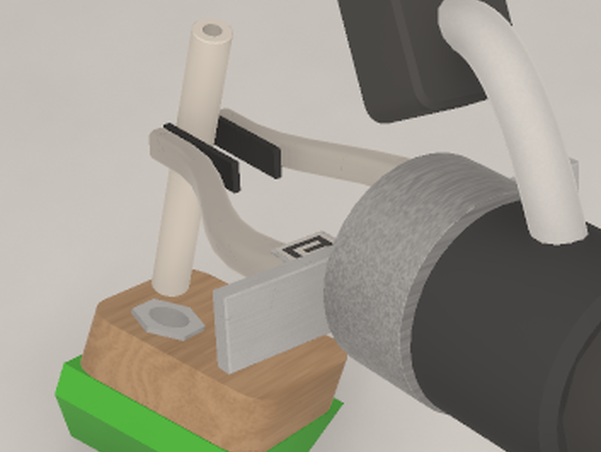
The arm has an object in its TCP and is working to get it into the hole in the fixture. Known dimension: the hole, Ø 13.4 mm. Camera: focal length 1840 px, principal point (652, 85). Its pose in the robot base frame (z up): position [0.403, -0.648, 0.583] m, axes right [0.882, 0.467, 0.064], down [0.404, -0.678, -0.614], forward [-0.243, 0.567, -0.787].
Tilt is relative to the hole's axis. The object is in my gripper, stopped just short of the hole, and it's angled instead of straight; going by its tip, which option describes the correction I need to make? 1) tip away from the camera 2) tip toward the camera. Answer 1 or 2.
2

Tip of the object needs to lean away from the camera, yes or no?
No

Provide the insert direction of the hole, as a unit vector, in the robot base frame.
[0.00, -0.62, -0.78]

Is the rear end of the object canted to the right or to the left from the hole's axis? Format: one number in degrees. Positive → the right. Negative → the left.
-5

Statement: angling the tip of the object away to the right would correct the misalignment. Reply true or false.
false

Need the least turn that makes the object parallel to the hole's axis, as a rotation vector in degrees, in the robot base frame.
[-20, -3, 2]

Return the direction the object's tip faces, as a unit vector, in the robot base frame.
[-0.07, -0.32, -0.95]

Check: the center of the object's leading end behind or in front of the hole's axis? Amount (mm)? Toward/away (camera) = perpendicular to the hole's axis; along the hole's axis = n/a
behind, 0.7 mm
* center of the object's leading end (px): (170, 283)
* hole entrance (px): (169, 317)
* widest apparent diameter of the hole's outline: 41 px
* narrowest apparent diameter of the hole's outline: 19 px
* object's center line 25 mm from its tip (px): (179, 227)
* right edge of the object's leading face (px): (188, 286)
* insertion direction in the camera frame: [-0.34, 0.90, 0.26]
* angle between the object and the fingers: 70 degrees
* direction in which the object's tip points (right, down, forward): [-0.27, 0.77, 0.58]
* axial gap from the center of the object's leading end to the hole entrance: 11.5 mm
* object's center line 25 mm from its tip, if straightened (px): (191, 215)
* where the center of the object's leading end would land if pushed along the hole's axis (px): (161, 313)
